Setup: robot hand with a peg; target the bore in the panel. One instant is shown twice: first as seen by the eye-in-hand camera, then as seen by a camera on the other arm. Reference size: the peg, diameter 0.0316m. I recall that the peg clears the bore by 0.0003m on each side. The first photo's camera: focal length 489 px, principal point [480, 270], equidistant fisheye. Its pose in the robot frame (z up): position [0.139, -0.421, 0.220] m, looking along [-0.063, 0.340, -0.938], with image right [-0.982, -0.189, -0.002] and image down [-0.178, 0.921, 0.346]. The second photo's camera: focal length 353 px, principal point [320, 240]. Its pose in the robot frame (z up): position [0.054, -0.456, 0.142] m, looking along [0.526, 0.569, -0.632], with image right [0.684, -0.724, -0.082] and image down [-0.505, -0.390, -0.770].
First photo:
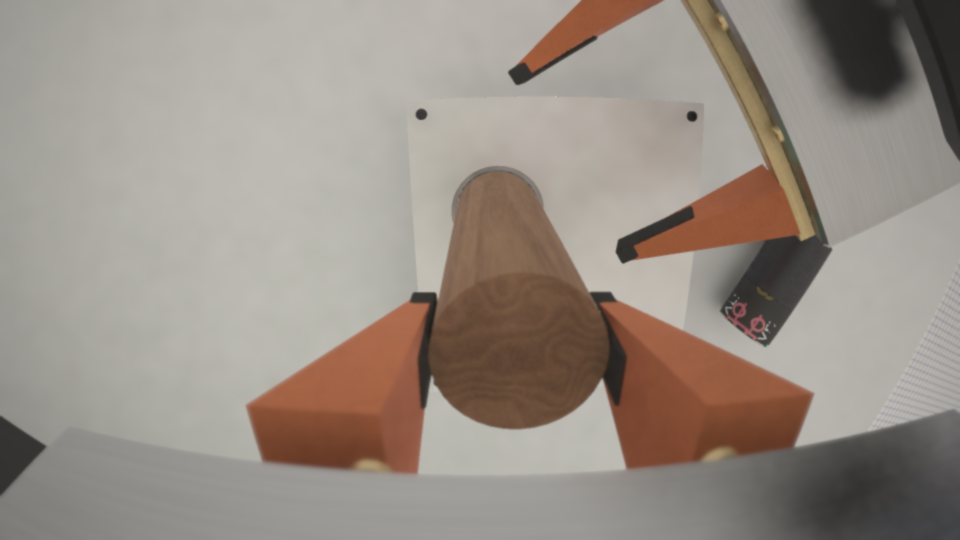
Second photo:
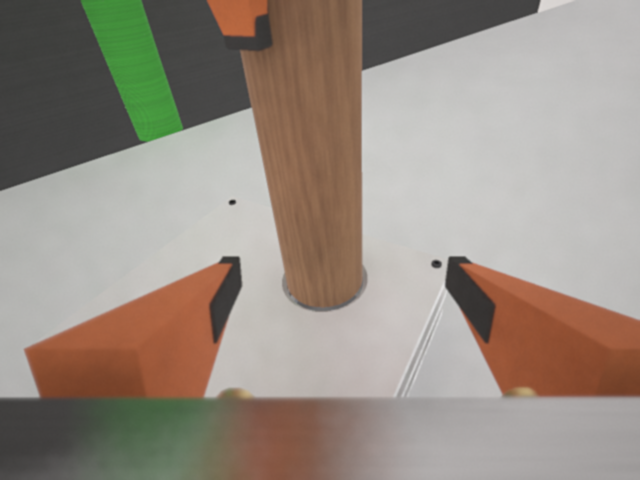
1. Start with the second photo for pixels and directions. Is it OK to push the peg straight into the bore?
Yes. It's lined up and straight, so push it straight in.
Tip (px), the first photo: [497, 212]
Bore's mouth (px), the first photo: [497, 211]
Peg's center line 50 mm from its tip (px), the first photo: [504, 251]
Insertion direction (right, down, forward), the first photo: [0.00, -0.35, 0.94]
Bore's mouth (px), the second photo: [324, 278]
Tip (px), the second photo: [324, 277]
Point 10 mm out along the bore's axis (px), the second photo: [322, 260]
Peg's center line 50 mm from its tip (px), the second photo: [313, 170]
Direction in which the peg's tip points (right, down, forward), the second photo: [0.08, 0.77, 0.64]
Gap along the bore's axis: 0.3 mm
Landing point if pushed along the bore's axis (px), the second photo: [324, 278]
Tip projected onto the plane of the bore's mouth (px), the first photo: [497, 211]
